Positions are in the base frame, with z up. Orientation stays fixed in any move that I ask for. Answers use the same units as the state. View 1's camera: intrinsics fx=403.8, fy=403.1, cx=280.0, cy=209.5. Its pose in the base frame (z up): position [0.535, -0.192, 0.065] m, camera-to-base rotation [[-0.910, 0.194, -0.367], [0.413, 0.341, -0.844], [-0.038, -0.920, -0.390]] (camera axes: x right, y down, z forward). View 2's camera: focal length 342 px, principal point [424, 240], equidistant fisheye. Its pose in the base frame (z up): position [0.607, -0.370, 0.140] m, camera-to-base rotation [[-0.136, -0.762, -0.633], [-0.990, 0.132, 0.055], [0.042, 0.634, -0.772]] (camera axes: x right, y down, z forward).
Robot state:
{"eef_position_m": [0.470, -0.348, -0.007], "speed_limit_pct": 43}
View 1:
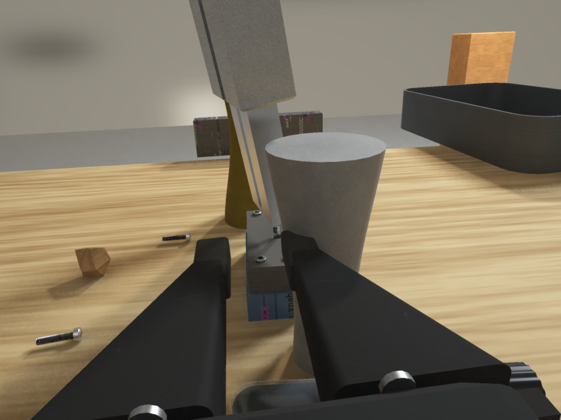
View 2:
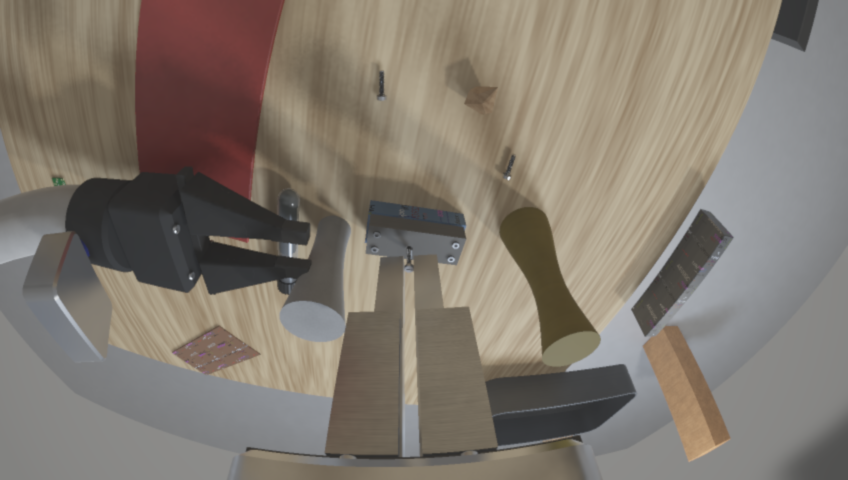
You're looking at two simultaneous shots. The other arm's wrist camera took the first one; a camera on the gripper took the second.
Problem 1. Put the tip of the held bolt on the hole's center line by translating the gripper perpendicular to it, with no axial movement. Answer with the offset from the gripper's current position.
[0.000, 0.000, 0.000]
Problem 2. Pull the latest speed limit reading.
43%
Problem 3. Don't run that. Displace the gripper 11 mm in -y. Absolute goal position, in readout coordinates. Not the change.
[0.470, -0.359, -0.007]
